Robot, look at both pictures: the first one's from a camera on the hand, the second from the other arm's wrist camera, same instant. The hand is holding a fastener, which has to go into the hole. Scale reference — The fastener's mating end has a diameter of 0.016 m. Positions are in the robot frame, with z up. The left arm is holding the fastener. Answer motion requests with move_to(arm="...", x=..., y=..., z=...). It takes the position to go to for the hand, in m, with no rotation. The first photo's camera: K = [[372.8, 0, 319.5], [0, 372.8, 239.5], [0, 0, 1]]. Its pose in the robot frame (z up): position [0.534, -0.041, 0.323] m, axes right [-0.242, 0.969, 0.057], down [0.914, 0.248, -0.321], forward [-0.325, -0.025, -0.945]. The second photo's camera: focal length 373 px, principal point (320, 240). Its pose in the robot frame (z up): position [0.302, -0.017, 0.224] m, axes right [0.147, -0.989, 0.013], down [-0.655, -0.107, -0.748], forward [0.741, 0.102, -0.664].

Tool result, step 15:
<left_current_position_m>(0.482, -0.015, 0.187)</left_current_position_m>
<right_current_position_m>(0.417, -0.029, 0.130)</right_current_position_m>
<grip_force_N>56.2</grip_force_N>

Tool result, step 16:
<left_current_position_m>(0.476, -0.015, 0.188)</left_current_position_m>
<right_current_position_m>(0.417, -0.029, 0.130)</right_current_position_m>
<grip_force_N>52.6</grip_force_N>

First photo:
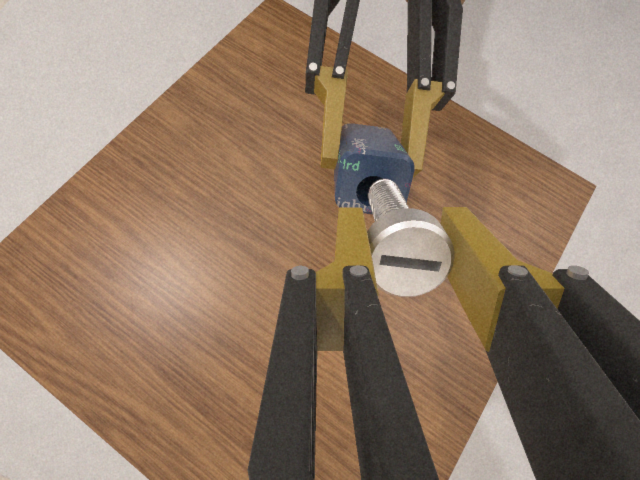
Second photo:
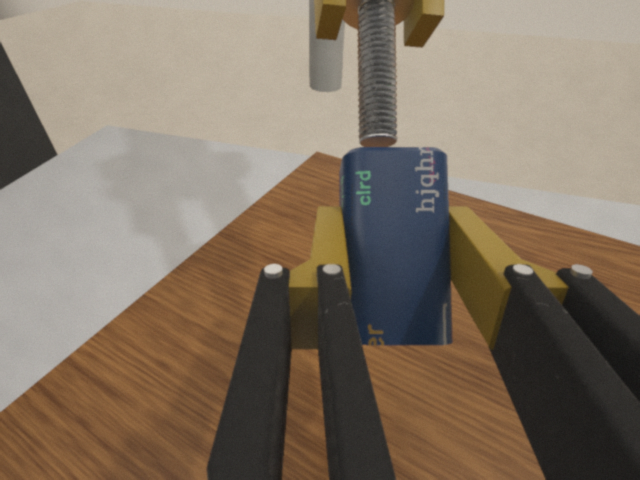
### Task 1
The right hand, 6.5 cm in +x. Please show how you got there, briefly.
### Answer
Now at (0.417, -0.029, 0.130)
Move by (0.065, 0.000, 0.000)
x: 0.417 + 0.065 = 0.482
y: -0.029 + 0.000 = -0.029
z: 0.130 + 0.000 = 0.130
Final answer: move_to(arm="right", x=0.482, y=-0.029, z=0.130)
